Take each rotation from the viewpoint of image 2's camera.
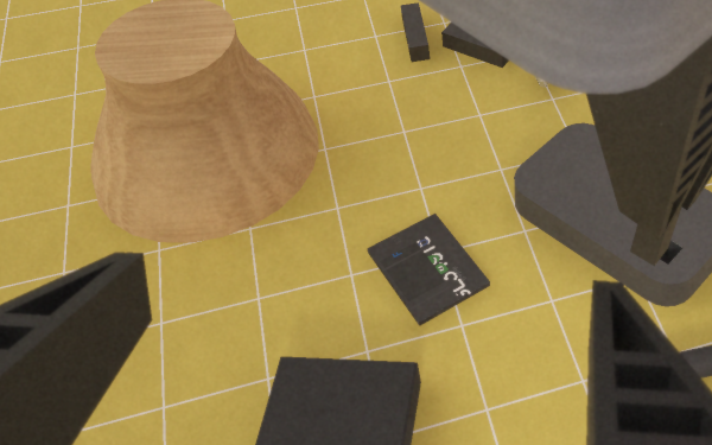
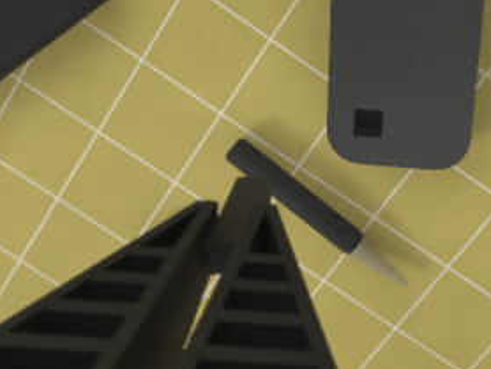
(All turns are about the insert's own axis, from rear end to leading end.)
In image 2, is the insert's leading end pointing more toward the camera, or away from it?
Away
